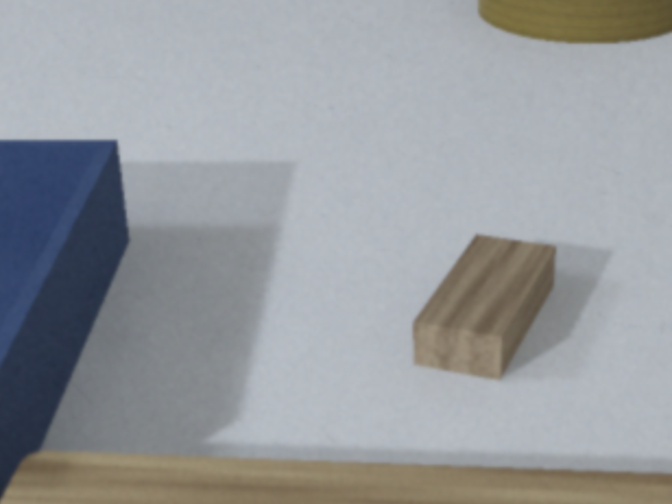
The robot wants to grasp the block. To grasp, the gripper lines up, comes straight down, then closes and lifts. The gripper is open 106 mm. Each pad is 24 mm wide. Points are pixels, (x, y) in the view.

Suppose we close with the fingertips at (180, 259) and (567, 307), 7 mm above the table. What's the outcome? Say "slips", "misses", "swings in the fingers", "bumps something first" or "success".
success
